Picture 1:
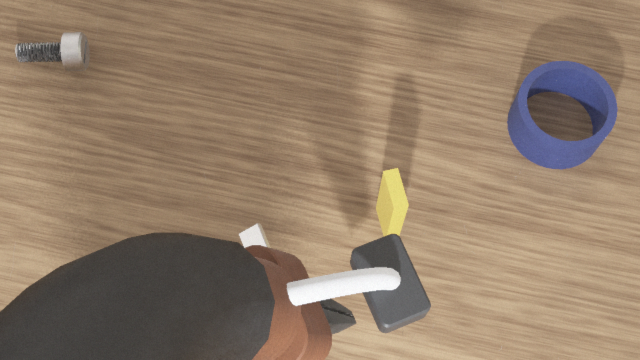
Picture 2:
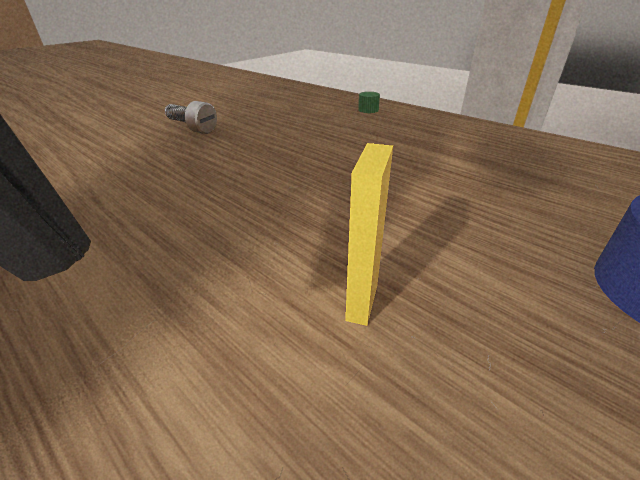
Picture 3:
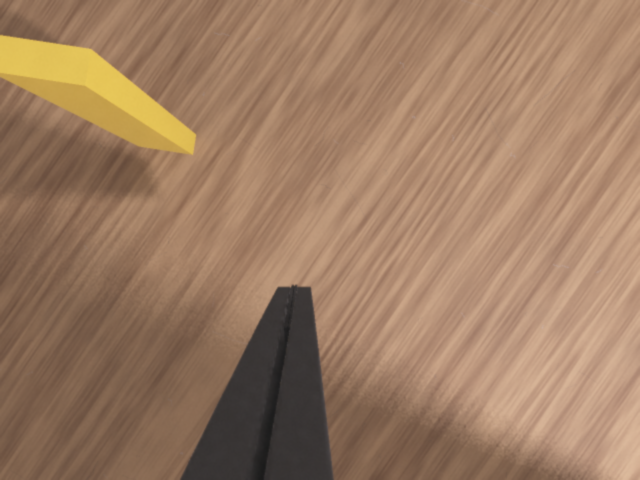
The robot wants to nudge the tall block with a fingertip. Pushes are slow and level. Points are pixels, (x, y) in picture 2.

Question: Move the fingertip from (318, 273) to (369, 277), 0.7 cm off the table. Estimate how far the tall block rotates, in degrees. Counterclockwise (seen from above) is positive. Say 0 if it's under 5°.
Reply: -39

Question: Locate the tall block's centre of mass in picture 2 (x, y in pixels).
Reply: (367, 240)
